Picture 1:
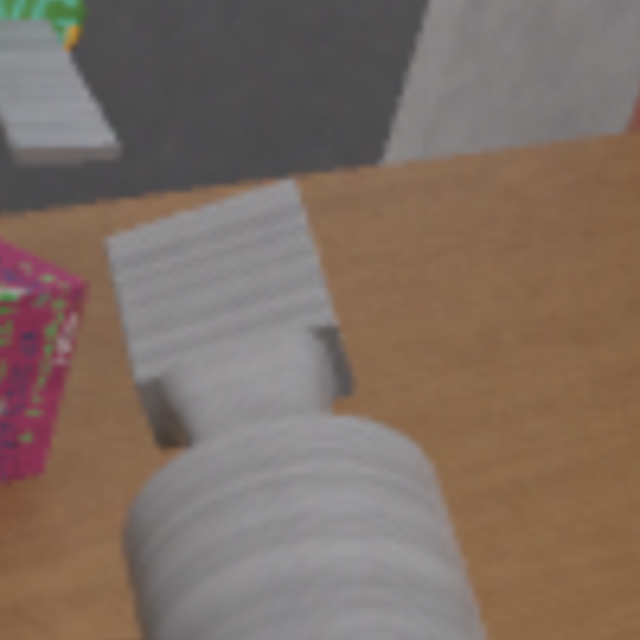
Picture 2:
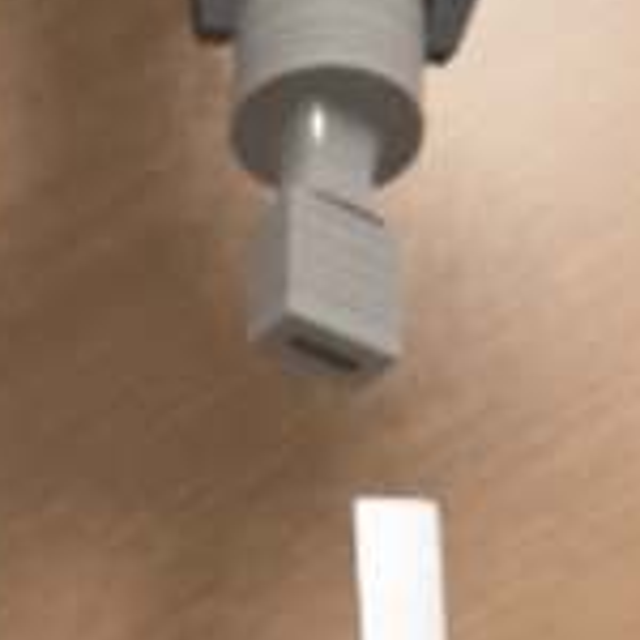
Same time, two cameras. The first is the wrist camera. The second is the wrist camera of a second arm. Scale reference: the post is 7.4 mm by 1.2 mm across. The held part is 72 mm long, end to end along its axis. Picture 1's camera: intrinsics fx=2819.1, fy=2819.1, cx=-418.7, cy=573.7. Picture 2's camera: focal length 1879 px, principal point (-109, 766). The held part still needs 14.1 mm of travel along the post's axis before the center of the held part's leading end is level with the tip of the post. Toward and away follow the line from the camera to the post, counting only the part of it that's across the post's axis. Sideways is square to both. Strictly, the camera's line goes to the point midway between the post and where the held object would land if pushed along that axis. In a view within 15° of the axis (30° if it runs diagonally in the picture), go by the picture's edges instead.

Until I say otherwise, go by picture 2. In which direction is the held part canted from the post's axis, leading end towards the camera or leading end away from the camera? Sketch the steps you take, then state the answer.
Leading end at (324, 354)
30 mm back along its center line: (326, 103)
If it were straight, that would be at (310, 62)
The difference has a component of 36.6 px away from the camera
At about 5.94 px/mm, that's 36.6 / 5.94 = 6.2 mm
Its back end leans asin(6.2 / 30) = 12° that way, so its leading end points towards the camera
So: Towards
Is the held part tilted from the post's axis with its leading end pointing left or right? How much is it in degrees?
Left, 2°
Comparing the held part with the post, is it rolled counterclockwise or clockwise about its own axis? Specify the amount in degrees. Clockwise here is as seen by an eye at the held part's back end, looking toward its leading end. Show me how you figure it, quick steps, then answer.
Across its leading end, its midline runs from (267, 329) to (380, 379)
Matched to the post, that would run from (254, 347) to (395, 361)
So it's rolled about 25° counterclockwise
So: Counterclockwise, 25°
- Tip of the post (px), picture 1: (68, 154)
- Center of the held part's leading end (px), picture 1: (208, 241)
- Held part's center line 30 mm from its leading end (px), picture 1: (291, 570)
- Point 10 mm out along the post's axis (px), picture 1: (105, 223)
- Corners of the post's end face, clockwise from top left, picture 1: (18, 148), (121, 144), (118, 160), (16, 164)
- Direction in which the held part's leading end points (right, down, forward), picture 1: [-0.01, -0.73, 0.68]
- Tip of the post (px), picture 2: (394, 504)
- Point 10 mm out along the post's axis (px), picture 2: (388, 400)
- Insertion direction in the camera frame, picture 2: [-0.01, 0.97, -0.23]
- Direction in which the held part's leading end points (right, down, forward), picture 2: [-0.10, 0.91, -0.41]
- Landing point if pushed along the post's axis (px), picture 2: (331, 500)
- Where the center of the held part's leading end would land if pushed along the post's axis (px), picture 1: (150, 142)
